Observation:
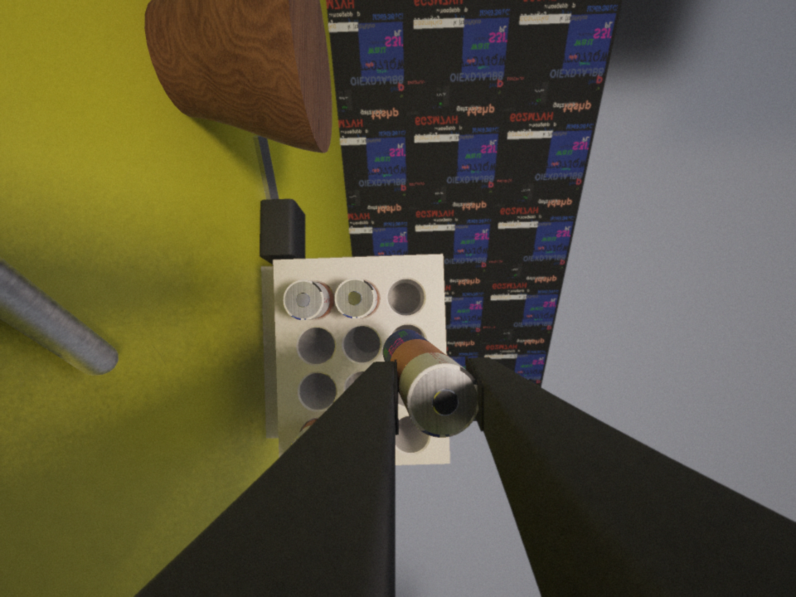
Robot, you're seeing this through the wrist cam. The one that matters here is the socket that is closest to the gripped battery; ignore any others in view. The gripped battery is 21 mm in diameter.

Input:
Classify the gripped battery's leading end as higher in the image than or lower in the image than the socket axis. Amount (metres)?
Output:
0.0007 m higher
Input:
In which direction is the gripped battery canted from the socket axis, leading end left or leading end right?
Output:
Left
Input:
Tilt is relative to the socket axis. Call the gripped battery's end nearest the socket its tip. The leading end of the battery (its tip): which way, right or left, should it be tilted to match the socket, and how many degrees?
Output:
Right, 8.4°
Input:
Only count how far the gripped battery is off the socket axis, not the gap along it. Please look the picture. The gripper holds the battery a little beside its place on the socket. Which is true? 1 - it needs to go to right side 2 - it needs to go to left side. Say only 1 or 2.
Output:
1
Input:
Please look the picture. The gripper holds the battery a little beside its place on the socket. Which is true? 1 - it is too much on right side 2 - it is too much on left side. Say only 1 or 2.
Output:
2
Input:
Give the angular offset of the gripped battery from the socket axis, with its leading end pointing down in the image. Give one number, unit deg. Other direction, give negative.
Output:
-3.7
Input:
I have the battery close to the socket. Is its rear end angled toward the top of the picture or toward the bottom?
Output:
Bottom
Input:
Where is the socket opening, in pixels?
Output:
[407, 343]
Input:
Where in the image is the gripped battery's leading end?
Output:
[405, 351]
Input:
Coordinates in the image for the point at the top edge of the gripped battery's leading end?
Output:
[405, 329]
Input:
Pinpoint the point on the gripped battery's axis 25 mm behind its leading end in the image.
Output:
[414, 363]
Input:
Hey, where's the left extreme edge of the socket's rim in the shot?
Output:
[389, 343]
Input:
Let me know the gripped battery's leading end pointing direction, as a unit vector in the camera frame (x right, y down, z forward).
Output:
[-0.14, -0.05, 0.99]
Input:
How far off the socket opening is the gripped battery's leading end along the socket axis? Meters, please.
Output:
Hard to tell from nearly end-on: roughly 0.0260 to 0.0480 m. A look from the side would settle it.
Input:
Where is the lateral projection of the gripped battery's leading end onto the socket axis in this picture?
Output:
[409, 353]
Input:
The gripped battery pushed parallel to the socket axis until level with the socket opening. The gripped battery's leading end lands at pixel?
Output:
[404, 341]
